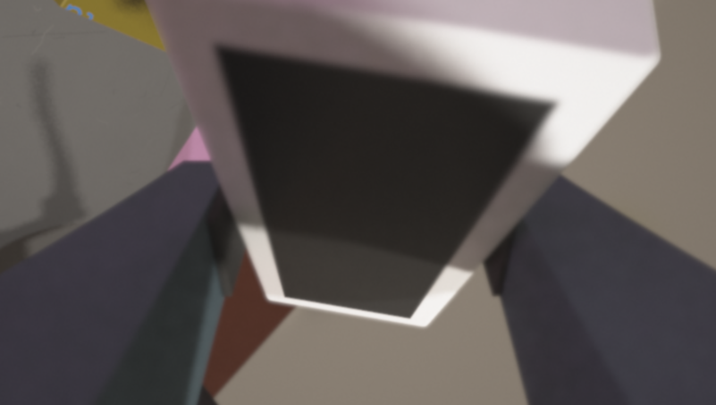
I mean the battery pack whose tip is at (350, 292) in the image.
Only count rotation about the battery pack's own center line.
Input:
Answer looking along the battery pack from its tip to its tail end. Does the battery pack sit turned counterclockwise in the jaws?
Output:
Yes
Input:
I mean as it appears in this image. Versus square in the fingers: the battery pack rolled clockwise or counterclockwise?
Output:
Clockwise
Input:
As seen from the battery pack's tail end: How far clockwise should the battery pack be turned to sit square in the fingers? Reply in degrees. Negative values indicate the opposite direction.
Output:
-9
